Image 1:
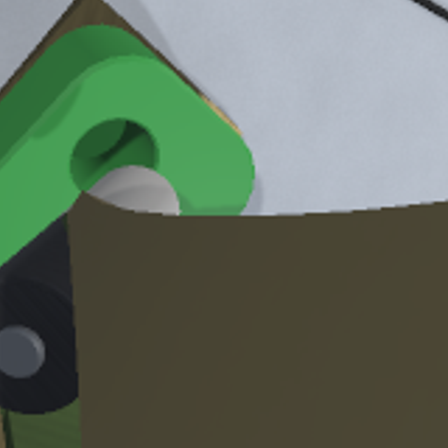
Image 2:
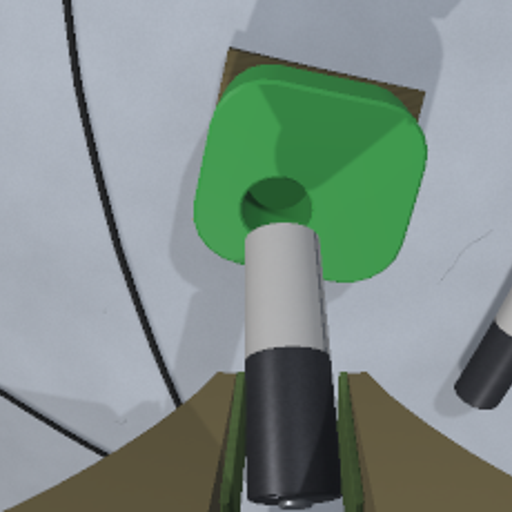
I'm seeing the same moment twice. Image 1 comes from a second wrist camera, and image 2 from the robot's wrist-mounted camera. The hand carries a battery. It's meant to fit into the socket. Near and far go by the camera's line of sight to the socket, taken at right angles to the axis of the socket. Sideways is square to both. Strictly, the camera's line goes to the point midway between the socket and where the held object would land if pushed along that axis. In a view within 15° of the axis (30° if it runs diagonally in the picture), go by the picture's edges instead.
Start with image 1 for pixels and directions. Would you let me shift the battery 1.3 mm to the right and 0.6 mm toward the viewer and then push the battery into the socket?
No. Swing the battery's back end 17.3 deg to the right and 27.2 deg away from the viewer, pivoting on its tip. Then make that move, and slide it straight in.
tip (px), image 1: (134, 211)
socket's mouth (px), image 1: (114, 163)
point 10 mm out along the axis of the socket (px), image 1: (130, 190)
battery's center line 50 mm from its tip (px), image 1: (20, 349)
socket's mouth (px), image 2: (276, 210)
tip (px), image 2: (282, 241)
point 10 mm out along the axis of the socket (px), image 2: (275, 230)
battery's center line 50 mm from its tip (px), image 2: (295, 500)
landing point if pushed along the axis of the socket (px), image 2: (283, 211)
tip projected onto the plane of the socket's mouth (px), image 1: (109, 169)
